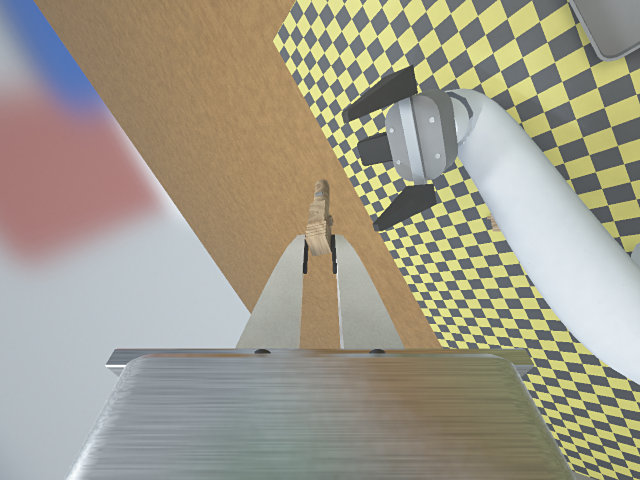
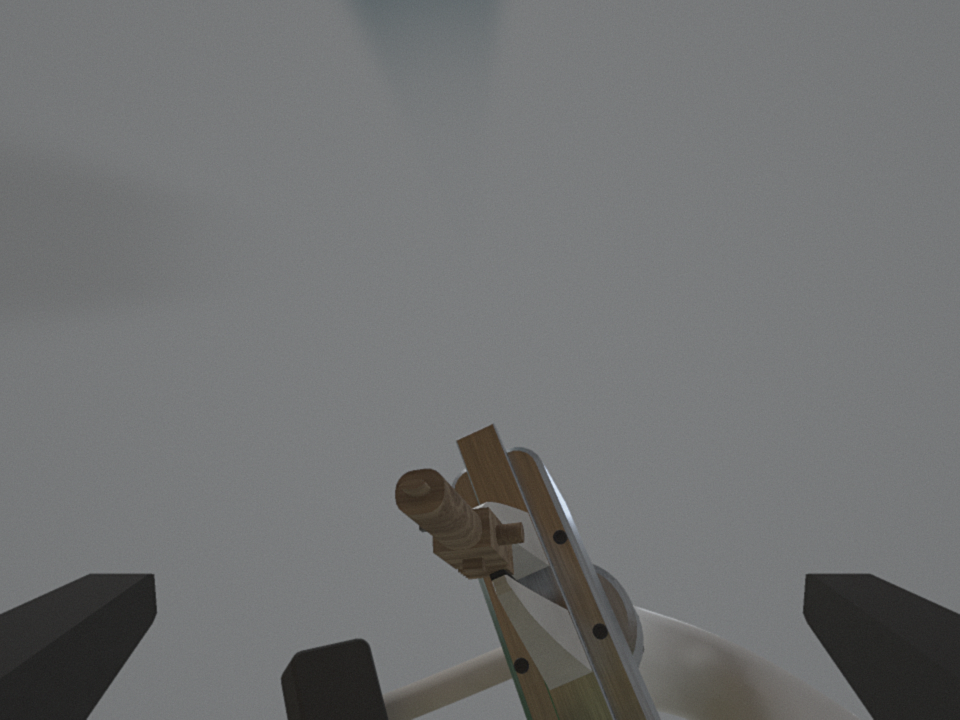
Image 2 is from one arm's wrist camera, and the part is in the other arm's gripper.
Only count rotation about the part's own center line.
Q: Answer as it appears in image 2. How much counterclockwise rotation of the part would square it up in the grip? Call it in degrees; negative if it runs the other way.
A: 17
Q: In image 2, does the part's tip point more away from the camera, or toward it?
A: toward
